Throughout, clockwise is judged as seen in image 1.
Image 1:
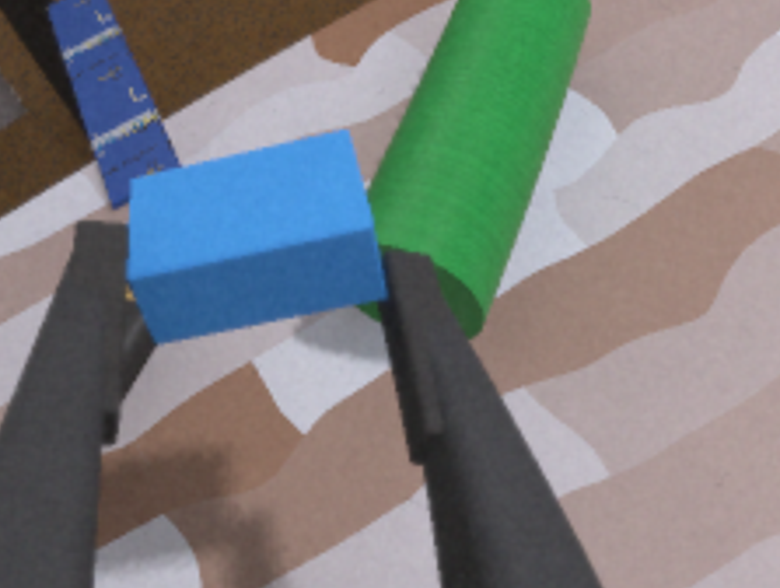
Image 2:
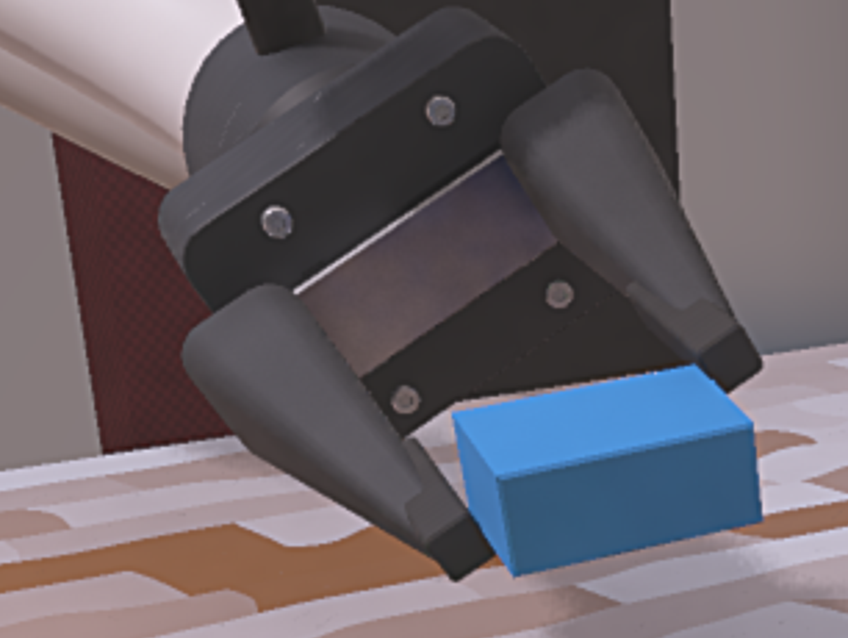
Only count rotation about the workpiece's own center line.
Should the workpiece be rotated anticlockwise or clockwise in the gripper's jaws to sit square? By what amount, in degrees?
24° clockwise
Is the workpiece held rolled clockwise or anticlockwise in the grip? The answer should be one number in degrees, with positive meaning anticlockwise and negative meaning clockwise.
24
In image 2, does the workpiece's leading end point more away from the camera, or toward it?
toward
